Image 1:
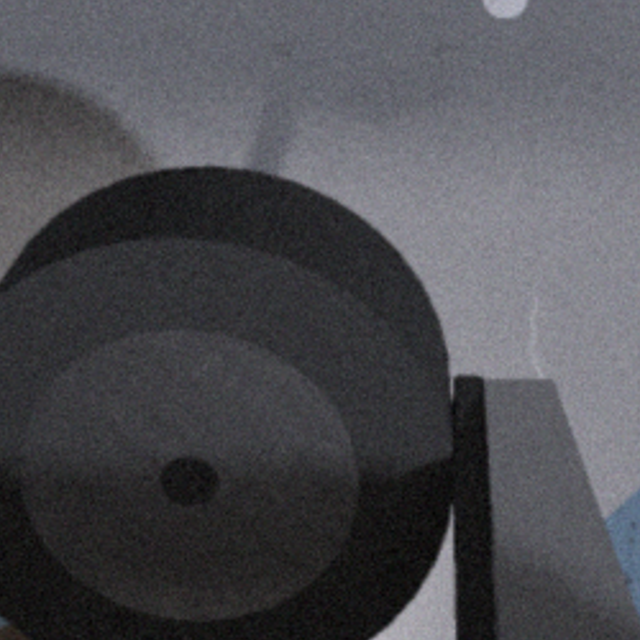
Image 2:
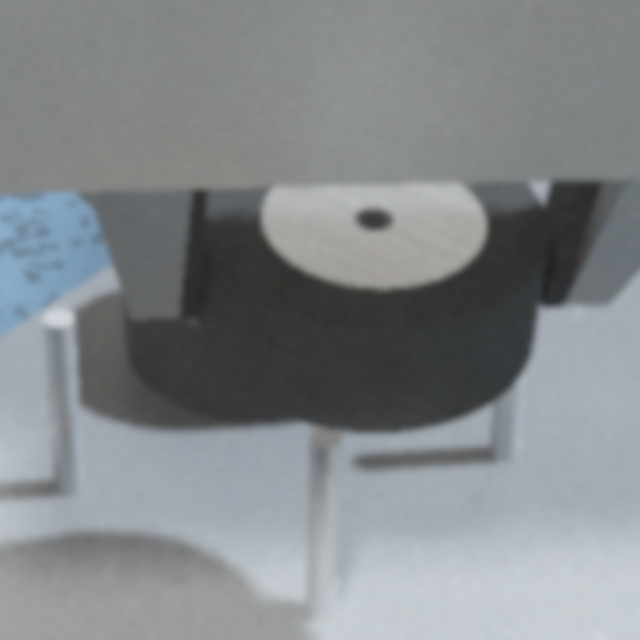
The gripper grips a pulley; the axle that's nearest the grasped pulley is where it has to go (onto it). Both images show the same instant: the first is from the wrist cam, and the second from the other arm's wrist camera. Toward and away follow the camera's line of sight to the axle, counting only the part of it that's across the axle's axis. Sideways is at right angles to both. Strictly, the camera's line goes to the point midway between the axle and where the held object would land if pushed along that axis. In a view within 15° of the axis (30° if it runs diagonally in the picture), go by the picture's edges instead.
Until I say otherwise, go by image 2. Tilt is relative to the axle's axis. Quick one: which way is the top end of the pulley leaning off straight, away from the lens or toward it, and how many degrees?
Toward the lens, 4.9°
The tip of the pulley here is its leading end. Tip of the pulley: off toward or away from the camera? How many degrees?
Away, 4.9°
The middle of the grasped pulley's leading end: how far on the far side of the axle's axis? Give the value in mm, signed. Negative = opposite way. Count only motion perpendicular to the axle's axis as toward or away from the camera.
+0.8
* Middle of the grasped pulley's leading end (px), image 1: (219, 378)
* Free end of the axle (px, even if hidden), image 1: (199, 318)
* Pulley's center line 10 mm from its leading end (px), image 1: (196, 458)
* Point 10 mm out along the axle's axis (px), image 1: (173, 370)
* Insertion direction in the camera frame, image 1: [0.02, -0.27, 0.96]
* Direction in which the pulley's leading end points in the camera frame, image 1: [0.00, -0.35, 0.94]
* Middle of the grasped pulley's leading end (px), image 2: (365, 328)
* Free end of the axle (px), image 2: (325, 437)
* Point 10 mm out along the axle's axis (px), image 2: (327, 351)
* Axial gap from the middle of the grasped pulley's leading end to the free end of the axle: 12.1 mm
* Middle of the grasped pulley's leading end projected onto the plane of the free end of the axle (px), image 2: (361, 433)
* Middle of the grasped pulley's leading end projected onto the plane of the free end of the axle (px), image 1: (245, 314)
